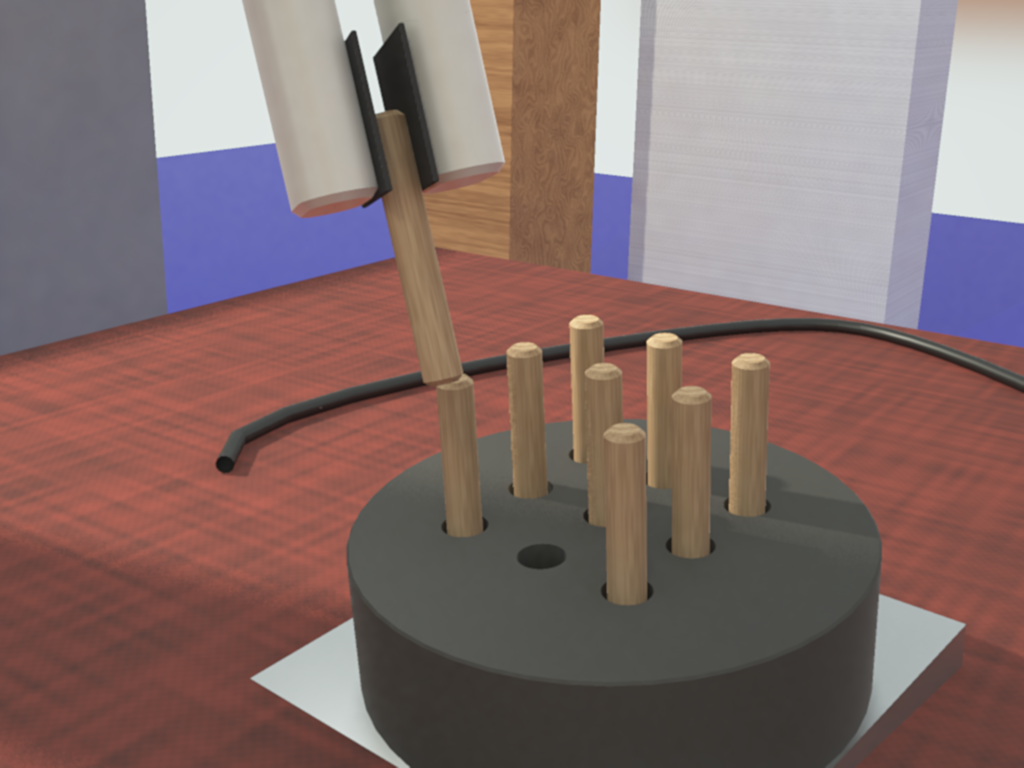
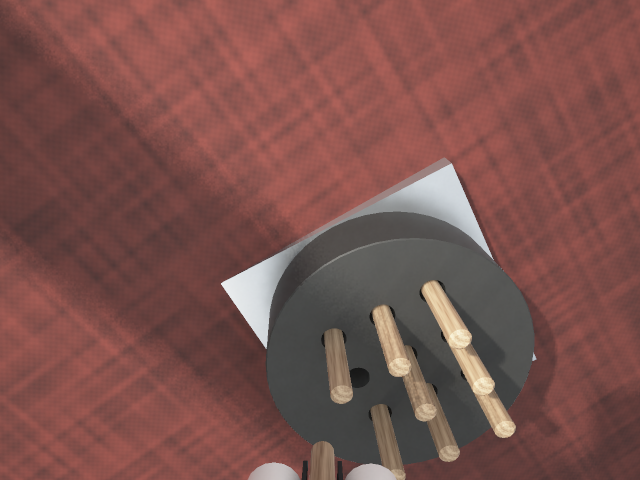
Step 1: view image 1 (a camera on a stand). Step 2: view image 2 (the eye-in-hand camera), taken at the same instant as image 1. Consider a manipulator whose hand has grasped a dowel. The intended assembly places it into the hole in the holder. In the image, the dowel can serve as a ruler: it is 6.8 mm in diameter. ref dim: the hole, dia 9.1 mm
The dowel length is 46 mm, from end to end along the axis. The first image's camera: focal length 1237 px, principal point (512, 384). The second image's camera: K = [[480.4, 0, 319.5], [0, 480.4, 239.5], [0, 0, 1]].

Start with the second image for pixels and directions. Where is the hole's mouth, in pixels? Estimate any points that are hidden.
(357, 377)
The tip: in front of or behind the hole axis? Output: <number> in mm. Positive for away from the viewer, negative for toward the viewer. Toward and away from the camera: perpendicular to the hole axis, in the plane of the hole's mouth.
-4.0
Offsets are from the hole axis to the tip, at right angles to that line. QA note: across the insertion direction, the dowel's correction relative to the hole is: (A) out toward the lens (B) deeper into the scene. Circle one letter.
B
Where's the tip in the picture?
(322, 450)
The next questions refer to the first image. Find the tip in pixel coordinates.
(444, 383)
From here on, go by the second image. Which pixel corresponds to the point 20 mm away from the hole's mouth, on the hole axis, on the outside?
(365, 416)
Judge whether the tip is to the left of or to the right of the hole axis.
left
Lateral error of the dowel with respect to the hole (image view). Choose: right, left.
Left
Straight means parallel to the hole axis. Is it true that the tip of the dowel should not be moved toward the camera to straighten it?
No
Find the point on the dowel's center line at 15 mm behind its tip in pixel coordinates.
(322, 477)
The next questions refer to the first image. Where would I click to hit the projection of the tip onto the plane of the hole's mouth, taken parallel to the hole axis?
(458, 569)
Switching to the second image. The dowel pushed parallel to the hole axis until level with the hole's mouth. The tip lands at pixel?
(316, 374)
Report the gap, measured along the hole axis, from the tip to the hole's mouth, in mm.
35.9 mm
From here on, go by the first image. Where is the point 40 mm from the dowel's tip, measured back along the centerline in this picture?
(391, 147)
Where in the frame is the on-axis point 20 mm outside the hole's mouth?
(537, 456)
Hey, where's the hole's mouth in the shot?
(541, 556)
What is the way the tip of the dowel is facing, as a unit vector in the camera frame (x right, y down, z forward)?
[0.22, 0.97, 0.09]
